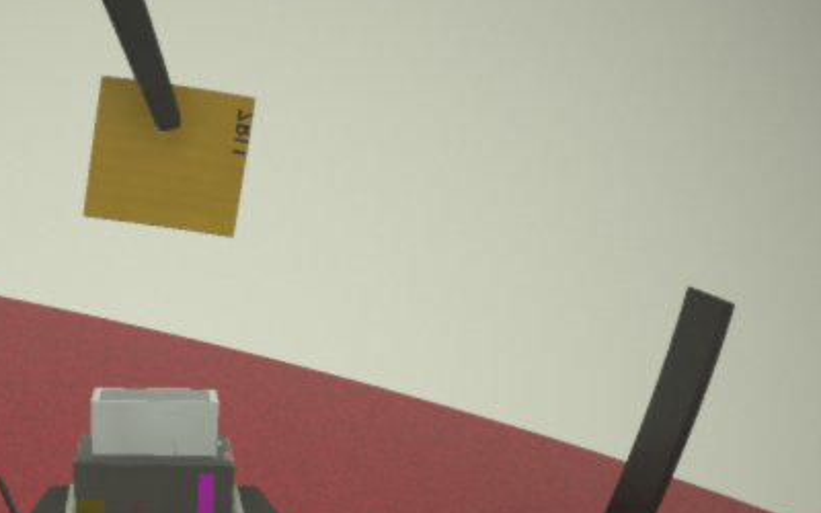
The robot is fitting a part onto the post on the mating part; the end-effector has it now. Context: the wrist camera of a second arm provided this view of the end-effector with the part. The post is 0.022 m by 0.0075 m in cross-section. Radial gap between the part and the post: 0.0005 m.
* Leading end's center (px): [158, 224]
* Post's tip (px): [155, 394]
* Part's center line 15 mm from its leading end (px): [169, 143]
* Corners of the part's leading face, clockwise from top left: [82, 216], [88, 213], [226, 232], [233, 238]
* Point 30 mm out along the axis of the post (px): [156, 224]
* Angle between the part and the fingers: 27 degrees
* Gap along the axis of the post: 29 mm
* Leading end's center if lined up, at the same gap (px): [156, 228]
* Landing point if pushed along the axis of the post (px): [156, 379]
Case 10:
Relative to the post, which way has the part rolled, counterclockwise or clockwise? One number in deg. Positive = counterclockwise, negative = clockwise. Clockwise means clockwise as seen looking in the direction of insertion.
1
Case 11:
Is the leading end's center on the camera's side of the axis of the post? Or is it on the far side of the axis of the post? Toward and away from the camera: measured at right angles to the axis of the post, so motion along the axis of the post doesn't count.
Far side
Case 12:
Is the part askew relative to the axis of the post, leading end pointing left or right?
Left
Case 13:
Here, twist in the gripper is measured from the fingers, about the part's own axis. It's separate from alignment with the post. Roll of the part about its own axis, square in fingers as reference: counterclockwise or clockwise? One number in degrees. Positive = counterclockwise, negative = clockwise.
1
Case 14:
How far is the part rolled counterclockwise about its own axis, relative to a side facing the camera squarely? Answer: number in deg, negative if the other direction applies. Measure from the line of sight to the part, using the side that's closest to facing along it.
1
